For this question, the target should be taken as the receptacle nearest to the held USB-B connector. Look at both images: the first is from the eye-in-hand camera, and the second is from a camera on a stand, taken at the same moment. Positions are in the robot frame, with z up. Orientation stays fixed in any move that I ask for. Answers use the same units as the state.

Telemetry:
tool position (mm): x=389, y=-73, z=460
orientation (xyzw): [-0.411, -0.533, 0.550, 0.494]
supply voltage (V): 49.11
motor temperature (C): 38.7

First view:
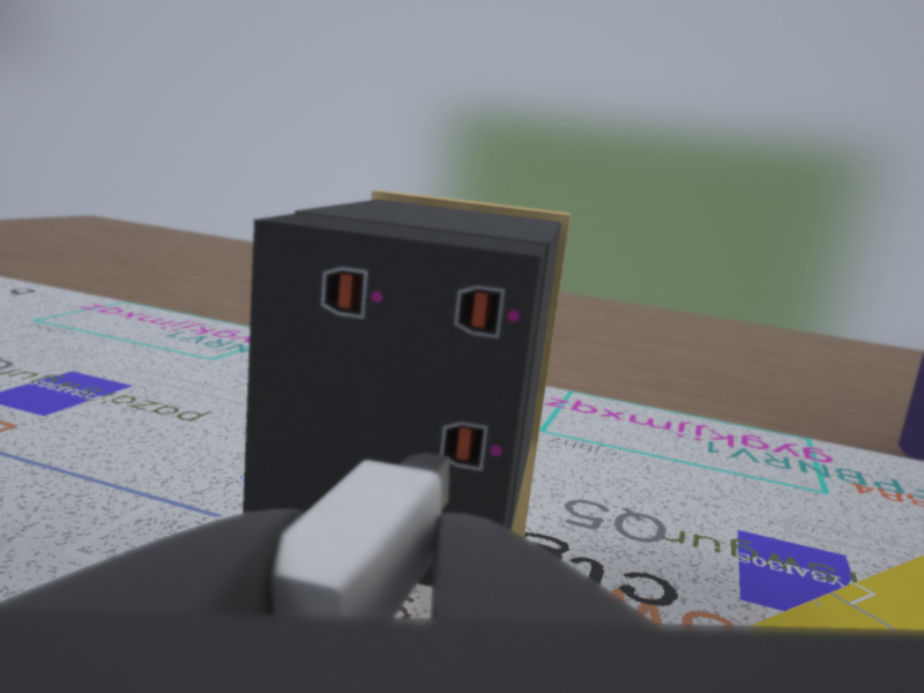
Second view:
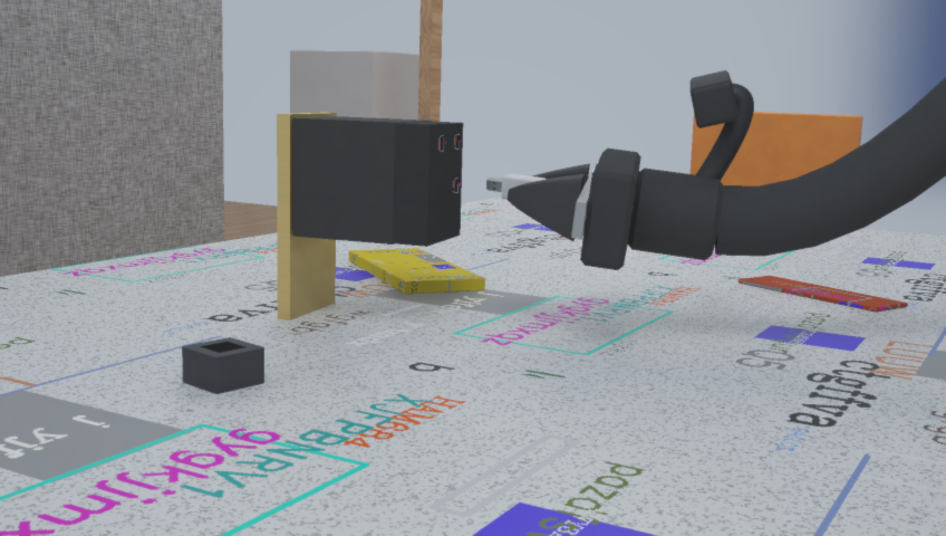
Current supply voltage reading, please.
49.11 V
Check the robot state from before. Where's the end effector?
x=389, y=-73, z=460
